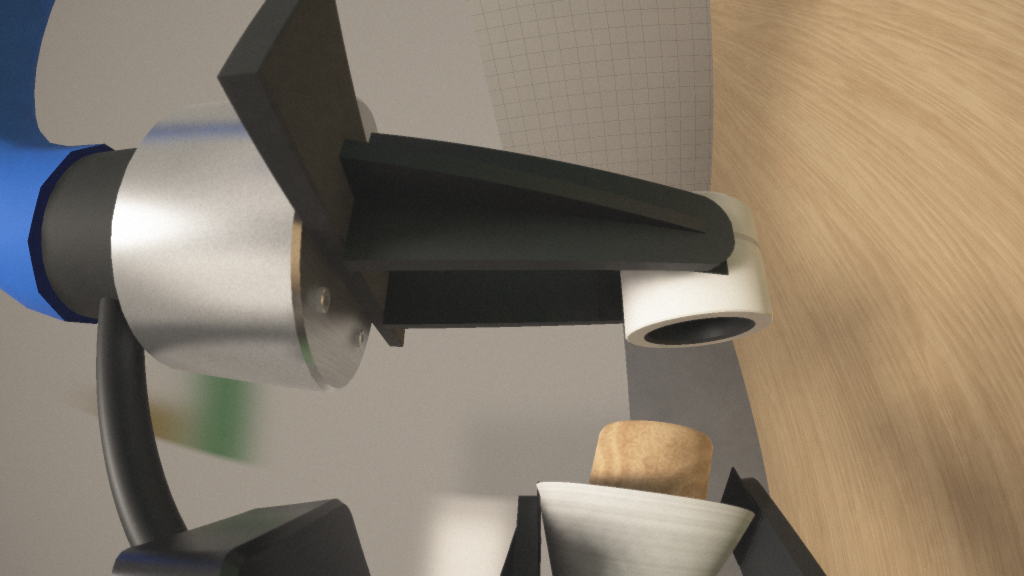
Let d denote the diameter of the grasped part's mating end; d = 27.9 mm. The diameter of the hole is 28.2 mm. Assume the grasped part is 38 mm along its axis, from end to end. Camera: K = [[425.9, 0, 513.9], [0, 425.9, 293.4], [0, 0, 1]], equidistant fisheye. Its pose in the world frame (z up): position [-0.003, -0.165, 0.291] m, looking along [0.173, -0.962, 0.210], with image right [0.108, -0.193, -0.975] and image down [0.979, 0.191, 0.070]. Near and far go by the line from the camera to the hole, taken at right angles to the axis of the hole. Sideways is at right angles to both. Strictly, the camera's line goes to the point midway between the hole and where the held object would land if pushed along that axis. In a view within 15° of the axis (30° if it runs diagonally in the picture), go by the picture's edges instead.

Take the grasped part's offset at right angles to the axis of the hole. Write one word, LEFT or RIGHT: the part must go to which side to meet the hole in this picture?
RIGHT
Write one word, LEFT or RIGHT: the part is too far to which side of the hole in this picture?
LEFT
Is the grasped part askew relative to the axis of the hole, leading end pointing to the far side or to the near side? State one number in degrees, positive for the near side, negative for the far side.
-18
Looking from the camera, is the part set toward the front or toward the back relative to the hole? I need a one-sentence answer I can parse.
It is set toward the front.
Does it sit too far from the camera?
No.
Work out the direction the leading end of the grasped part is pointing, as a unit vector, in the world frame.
[-0.69, -0.69, -0.21]
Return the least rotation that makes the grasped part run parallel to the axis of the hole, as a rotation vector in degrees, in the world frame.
[-6, 11, -16]
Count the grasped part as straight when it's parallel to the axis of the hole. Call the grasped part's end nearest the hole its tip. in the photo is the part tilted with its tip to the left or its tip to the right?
right
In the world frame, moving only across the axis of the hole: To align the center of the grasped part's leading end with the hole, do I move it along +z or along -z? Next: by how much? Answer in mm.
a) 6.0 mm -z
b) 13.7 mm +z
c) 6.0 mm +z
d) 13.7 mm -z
d
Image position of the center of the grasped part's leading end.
(656, 437)
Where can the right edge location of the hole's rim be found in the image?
(751, 326)
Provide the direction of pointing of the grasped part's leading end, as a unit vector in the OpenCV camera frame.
[0.26, -0.82, 0.50]
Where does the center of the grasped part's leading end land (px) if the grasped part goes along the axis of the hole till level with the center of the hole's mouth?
(650, 333)
